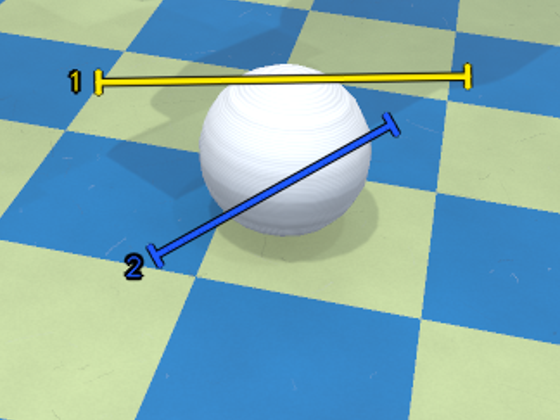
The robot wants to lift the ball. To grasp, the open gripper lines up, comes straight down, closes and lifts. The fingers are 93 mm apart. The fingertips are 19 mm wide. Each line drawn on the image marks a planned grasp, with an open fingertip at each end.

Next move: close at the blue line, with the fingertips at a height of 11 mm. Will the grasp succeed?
Yes
